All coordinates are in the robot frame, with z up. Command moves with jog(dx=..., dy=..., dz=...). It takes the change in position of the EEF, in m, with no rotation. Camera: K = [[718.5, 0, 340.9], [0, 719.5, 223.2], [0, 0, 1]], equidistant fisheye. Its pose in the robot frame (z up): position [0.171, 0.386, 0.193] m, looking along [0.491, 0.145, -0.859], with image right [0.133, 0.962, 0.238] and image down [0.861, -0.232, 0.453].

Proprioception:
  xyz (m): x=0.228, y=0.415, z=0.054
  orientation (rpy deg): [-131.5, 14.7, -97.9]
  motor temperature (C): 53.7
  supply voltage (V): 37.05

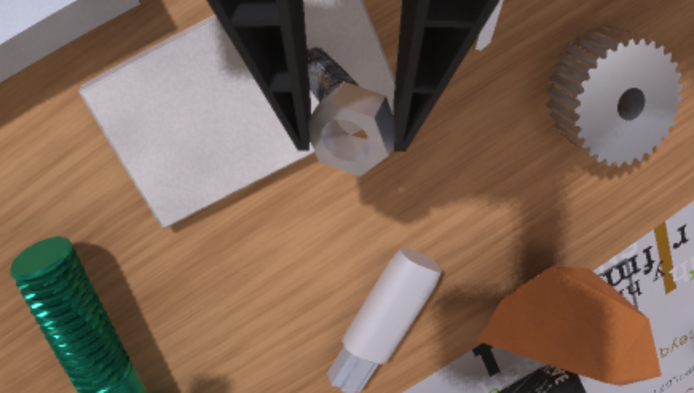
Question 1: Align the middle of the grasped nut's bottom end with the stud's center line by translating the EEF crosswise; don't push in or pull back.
jog(dx=0.000, dy=0.000, dz=0.000)
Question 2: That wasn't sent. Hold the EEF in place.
jog(dx=0.000, dy=0.000, dz=0.000)
